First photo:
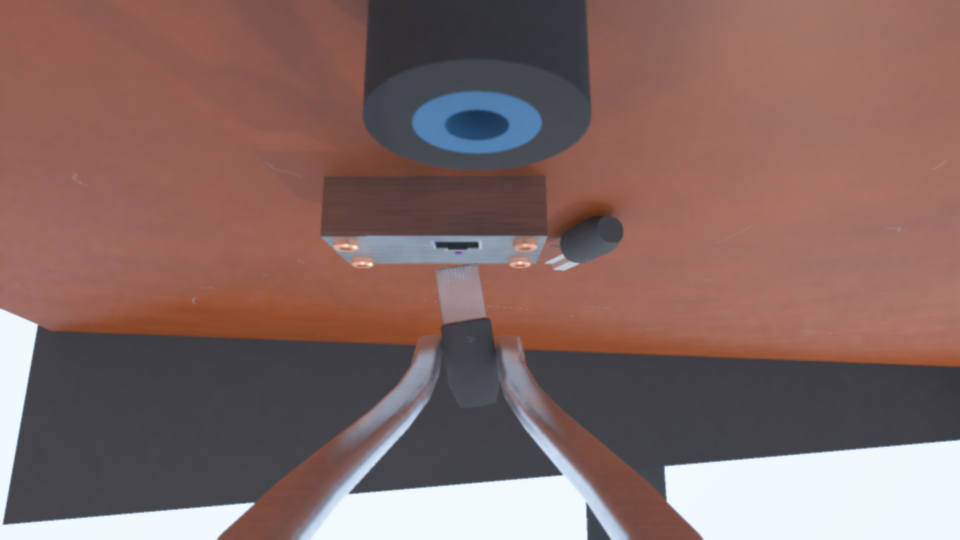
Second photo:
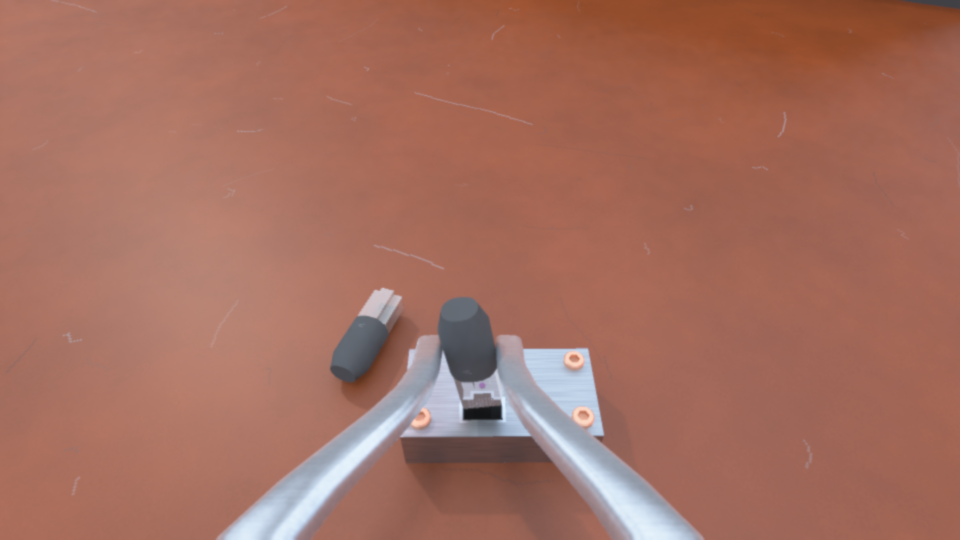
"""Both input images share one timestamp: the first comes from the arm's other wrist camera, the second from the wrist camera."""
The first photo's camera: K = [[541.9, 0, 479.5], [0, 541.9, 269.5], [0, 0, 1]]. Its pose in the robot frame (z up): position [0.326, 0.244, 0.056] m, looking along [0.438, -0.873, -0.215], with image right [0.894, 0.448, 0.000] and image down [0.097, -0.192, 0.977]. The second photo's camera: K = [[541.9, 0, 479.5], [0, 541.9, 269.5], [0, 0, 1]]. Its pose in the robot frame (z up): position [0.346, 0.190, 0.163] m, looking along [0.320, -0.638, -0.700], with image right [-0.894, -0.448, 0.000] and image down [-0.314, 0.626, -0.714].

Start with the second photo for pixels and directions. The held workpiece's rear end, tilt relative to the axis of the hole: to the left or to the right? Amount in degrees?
left, 9°

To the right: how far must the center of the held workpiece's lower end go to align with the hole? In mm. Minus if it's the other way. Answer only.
0.0

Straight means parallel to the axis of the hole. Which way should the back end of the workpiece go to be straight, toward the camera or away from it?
Toward the camera, by 4°.

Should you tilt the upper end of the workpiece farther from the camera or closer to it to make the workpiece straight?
closer

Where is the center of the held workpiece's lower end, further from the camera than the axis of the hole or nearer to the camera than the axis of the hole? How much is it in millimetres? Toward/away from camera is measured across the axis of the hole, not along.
nearer, 0.1 mm
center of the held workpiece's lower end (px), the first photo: (456, 267)
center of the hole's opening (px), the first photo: (456, 244)
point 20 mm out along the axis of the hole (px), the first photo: (456, 316)
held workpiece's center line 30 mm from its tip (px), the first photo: (474, 377)
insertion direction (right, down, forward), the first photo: [0.00, -0.98, 0.22]
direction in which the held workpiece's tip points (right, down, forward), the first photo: [-0.16, -0.98, 0.14]
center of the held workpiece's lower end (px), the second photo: (482, 398)
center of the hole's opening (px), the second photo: (482, 409)
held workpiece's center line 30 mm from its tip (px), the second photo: (464, 328)
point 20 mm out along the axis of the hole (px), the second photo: (482, 371)
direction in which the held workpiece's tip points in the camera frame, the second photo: [0.16, 0.75, 0.64]
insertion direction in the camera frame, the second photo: [0.00, 0.71, 0.70]
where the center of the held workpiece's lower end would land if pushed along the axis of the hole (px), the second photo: (482, 409)
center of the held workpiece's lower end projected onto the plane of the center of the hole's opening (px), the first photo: (456, 244)

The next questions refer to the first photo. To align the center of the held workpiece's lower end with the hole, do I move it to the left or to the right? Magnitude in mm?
0.0 mm
